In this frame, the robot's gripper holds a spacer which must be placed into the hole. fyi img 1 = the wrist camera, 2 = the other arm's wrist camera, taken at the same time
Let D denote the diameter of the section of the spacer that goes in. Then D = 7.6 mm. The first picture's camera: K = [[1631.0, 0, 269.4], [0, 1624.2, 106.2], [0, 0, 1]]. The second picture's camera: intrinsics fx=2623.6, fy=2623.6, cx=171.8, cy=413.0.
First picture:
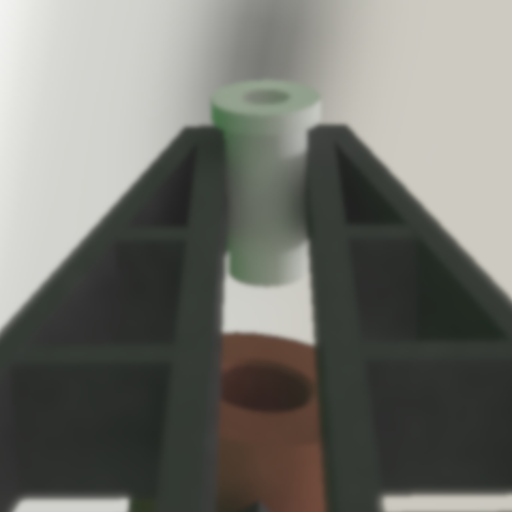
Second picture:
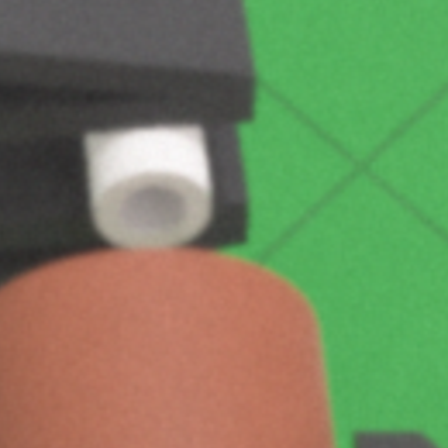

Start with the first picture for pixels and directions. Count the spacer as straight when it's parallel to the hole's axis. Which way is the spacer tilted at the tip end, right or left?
Right
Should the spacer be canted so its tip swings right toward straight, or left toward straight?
Left
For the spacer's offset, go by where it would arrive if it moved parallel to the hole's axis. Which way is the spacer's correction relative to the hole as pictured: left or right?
Right
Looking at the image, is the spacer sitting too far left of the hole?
Yes
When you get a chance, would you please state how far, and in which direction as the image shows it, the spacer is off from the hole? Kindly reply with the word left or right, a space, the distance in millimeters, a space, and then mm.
left 0.8 mm
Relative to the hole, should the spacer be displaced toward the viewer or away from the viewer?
Toward the viewer
